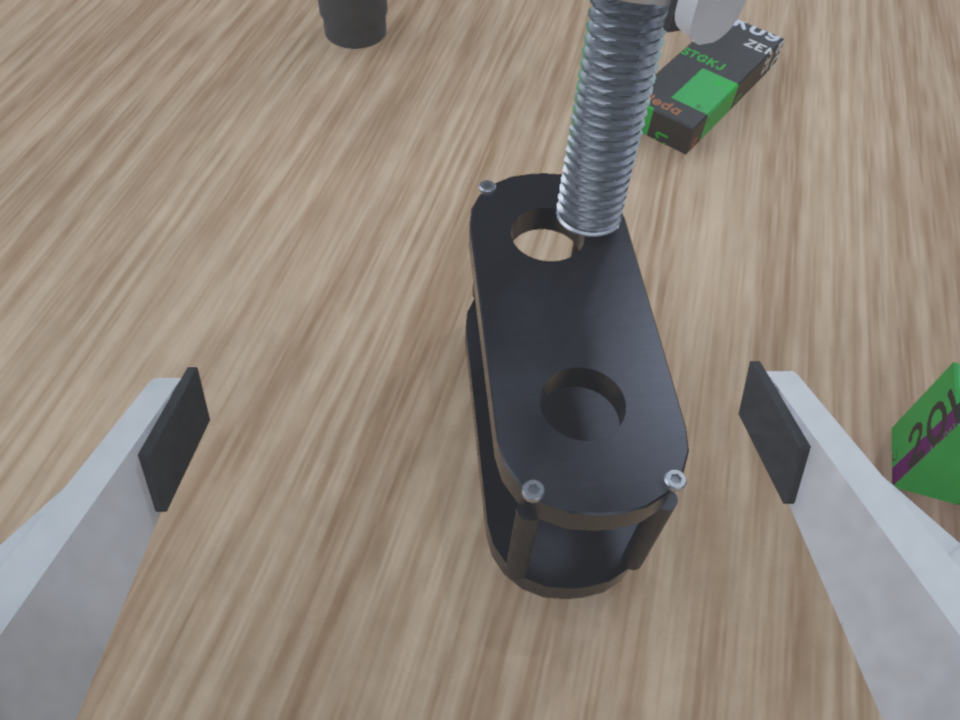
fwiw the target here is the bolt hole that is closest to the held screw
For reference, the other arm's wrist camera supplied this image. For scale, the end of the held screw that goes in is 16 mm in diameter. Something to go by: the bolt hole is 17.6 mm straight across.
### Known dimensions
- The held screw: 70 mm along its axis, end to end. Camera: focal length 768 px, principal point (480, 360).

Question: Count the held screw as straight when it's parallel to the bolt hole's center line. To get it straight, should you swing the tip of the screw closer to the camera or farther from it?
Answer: farther
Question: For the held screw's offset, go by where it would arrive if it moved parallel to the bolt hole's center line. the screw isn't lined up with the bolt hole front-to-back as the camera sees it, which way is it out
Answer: back, away from the camera
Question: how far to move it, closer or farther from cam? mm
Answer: closer, 6.6 mm
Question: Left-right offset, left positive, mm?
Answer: -8.7 mm
